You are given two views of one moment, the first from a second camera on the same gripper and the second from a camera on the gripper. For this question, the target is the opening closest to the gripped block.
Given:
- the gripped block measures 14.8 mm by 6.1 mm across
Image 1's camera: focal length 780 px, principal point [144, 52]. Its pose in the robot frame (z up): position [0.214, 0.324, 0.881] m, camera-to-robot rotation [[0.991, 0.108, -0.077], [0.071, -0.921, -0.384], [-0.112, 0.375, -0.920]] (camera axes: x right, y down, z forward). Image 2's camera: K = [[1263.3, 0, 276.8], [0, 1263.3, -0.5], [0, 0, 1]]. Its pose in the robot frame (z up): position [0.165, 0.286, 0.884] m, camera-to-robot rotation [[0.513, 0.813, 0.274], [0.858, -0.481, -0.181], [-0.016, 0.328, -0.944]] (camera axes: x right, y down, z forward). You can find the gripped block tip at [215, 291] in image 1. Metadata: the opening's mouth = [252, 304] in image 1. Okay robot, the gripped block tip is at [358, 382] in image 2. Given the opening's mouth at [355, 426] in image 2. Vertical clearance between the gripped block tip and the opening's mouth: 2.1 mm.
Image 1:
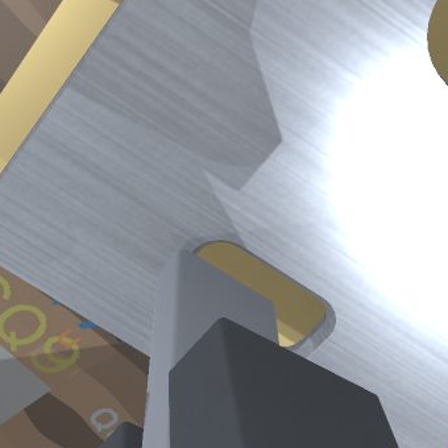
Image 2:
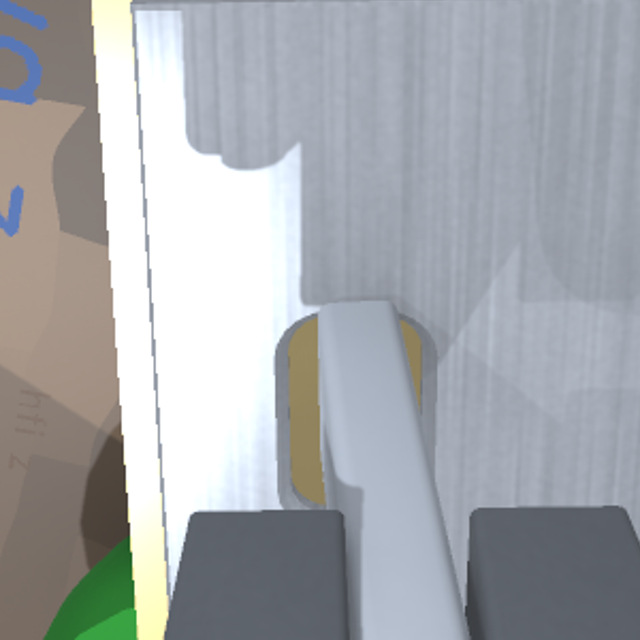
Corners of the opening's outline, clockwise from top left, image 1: [215, 238], [338, 316], [286, 366], [167, 292]
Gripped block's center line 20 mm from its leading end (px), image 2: [389, 580]
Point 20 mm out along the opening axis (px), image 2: [369, 622]
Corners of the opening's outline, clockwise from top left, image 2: [287, 323], [424, 322], [420, 523], [291, 523]
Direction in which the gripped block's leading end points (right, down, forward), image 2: [-0.04, -0.34, 0.94]
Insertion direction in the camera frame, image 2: [0.02, -0.33, 0.94]
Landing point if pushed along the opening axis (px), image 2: [357, 365]
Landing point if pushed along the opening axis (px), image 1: [216, 281]
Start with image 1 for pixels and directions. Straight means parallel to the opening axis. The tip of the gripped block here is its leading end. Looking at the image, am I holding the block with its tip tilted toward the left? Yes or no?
Yes
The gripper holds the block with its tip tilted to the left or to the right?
The tip is tilted to the left.
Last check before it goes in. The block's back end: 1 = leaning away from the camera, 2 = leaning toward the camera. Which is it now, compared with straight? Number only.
2
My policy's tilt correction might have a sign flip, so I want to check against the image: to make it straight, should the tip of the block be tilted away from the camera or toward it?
The tip should be tilted toward the camera.
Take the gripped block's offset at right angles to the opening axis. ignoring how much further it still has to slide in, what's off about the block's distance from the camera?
it's too close
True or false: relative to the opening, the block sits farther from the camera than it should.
False
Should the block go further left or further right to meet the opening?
right
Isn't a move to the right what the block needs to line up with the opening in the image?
Yes
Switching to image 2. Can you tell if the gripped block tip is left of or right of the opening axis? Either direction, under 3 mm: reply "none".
none
